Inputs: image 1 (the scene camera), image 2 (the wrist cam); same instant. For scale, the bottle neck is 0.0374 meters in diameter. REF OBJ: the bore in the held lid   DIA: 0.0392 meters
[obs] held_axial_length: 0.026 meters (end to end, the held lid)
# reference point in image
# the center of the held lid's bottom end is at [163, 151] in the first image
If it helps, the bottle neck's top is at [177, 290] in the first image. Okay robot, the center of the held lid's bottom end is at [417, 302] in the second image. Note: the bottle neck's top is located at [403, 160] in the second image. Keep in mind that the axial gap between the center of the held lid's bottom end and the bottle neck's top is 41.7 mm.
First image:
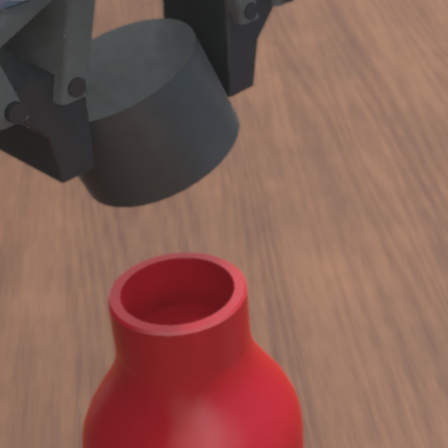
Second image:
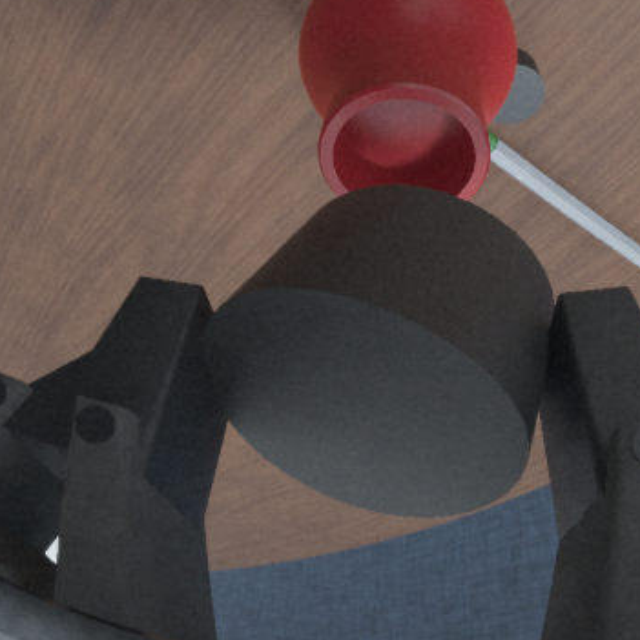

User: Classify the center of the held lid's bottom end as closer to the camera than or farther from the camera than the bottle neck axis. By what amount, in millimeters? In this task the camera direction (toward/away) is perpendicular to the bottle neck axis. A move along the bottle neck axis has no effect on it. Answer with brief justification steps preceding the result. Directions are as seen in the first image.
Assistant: The first image: leading end at [163, 151], bottle neck at [177, 290]
The second image: leading end at [417, 302], bottle neck at [403, 160]
Let g be the gap along the axis, d the offset away from the first image's camera, and s the offset to the right in the first image
s ≈ 0.6 mm
In the first image it looks 35.6 mm out along the axis: 0.8 g + 0.6 d = 35.6
In the second image it looks 22.5 mm out along the axis: 0.59 g - 0.63 d + 0.5 s = 22.5
Solving: g = 41.7 mm, d = 3.8 mm
Final answer: Farther, 3.8 mm
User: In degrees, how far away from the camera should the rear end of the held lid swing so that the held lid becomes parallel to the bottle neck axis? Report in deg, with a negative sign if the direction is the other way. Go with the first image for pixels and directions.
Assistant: +3
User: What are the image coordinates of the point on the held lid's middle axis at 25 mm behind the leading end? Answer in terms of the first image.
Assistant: [116, 73]
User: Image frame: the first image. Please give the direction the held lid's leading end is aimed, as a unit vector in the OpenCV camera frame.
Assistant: [0.27, 0.71, 0.64]
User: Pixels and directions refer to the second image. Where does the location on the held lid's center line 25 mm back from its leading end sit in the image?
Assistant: [354, 416]
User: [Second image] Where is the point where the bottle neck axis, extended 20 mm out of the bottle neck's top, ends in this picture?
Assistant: [401, 222]
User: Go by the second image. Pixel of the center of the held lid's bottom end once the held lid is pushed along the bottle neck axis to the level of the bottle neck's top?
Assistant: [417, 151]
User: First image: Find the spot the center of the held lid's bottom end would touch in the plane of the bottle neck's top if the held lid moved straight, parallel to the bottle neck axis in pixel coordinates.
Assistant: [179, 281]
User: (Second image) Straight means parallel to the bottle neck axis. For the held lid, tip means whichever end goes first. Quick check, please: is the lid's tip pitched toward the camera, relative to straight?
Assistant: No
